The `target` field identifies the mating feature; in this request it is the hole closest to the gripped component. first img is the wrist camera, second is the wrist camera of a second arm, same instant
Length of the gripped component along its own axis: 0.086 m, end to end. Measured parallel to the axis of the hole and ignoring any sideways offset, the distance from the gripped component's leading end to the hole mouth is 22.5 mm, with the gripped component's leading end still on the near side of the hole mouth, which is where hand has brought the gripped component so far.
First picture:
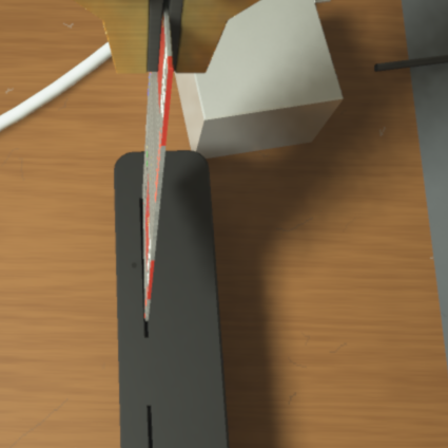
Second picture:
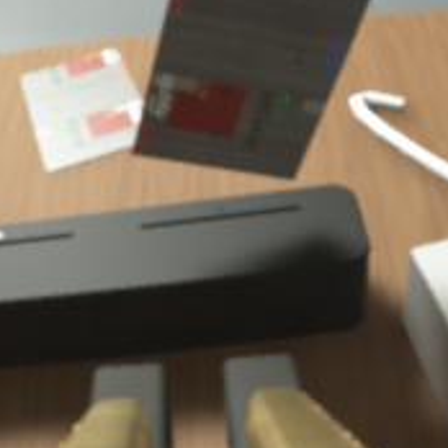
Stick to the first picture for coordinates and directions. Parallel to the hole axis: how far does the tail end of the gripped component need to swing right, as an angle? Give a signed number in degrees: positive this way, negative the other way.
-1

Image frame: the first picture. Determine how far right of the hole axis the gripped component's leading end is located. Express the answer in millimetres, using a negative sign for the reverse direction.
0

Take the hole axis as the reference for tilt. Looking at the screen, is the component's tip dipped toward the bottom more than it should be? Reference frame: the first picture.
Yes

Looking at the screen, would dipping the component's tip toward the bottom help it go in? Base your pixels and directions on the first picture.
No

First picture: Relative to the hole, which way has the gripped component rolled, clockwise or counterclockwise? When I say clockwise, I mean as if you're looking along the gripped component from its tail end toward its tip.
Clockwise

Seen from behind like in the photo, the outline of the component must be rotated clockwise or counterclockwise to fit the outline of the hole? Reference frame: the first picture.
counterclockwise
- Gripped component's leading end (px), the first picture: x=145, y=248
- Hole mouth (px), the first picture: x=144, y=265
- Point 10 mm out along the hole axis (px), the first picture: x=144, y=258
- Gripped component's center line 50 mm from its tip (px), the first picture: x=153, y=131
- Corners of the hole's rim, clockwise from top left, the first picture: x=139, y=199, x=143, y=199, x=148, y=334, x=144, y=334
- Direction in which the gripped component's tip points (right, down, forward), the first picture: [-0.02, 0.54, 0.84]
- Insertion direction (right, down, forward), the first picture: [0.00, 0.23, 0.97]
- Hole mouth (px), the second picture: x=220, y=217
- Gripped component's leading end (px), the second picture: x=214, y=167
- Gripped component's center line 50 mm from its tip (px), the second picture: x=257, y=38
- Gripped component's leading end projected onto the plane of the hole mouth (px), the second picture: x=221, y=217
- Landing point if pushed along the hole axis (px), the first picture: x=143, y=264
